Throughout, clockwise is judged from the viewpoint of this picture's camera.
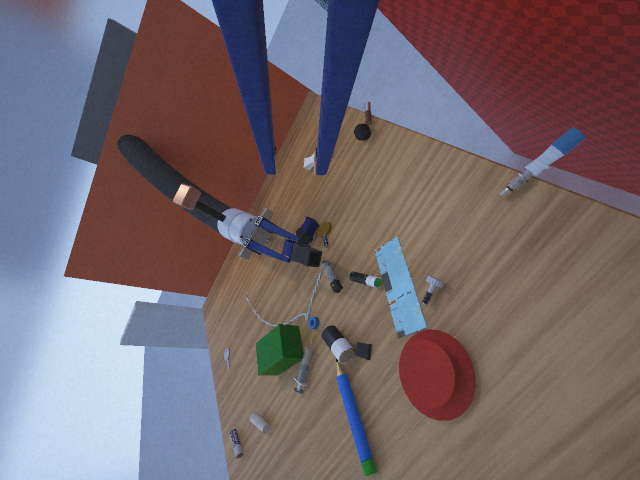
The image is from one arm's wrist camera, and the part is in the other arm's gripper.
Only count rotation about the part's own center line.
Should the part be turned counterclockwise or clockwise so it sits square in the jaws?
clockwise
